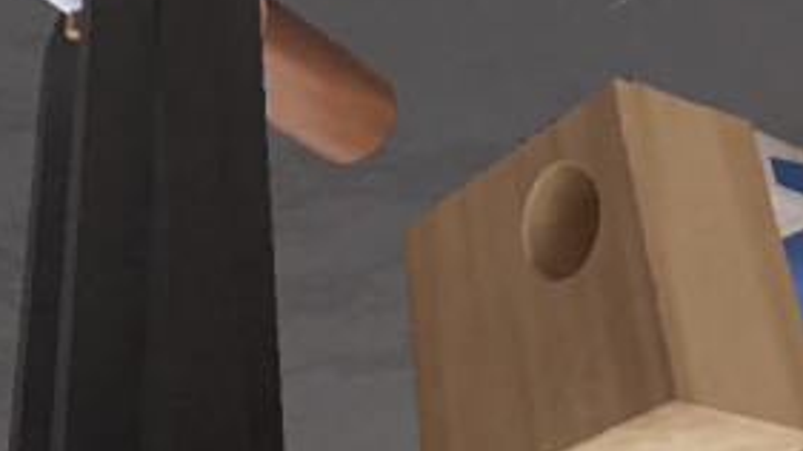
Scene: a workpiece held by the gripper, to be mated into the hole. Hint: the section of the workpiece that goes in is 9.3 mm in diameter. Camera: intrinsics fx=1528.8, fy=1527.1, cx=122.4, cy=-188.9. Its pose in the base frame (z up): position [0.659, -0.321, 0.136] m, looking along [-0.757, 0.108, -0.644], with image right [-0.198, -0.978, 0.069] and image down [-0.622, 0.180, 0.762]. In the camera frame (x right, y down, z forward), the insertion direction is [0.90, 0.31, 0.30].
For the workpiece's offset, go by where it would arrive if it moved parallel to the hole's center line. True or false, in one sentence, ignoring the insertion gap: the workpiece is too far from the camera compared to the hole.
True, it is too far from the camera.

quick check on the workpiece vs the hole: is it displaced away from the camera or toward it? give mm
away from the camera, 2.7 mm

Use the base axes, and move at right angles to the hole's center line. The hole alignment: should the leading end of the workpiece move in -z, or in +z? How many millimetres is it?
4.8 mm +z

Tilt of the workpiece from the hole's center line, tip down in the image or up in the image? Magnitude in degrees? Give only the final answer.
12° down

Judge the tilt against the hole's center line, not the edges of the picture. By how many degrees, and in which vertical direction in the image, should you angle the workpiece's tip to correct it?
12° up

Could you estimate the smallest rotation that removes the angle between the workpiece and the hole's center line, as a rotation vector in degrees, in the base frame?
[1, 1, 20]

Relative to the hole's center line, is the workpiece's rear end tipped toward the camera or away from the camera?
toward

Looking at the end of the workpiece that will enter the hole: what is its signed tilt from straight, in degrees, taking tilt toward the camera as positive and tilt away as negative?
-16°

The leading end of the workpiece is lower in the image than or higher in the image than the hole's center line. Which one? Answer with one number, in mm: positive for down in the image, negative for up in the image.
-4.0

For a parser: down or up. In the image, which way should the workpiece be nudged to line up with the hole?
down
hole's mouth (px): (559, 220)
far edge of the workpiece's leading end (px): (323, 104)
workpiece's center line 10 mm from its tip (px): (283, 69)
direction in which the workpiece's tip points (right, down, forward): [0.70, 0.50, 0.51]
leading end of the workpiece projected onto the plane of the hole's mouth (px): (551, 172)
